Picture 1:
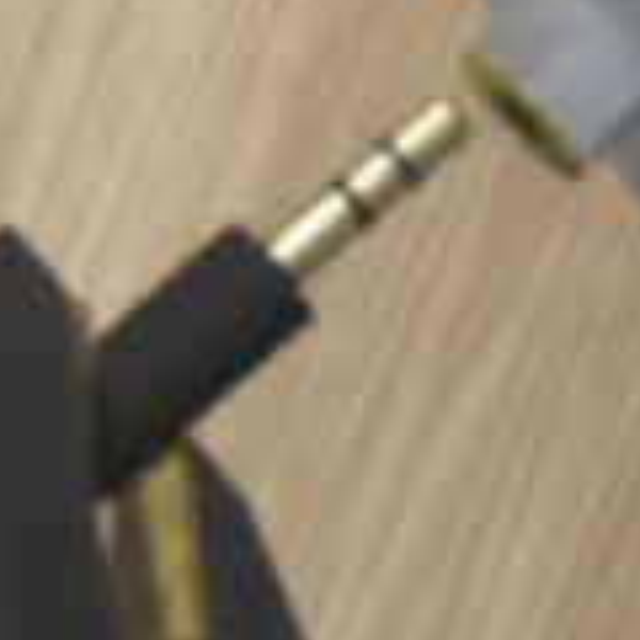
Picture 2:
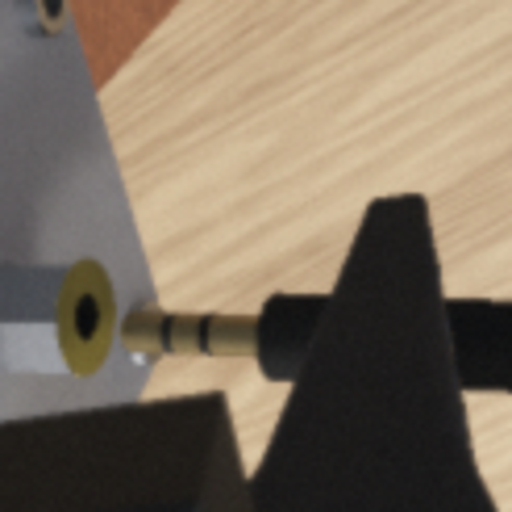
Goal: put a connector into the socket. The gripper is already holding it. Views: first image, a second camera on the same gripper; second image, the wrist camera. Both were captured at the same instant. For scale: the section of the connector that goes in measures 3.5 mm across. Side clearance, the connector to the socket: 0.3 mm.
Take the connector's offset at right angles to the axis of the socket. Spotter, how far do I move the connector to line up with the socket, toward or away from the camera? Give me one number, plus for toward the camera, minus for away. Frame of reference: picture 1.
+0.6 mm
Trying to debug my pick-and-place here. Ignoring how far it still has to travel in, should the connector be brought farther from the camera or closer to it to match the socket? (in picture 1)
Closer
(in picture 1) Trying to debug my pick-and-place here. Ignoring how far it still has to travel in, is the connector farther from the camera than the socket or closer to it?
Farther
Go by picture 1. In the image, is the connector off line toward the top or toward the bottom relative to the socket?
Toward the top
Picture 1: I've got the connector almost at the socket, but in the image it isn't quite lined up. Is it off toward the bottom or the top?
top
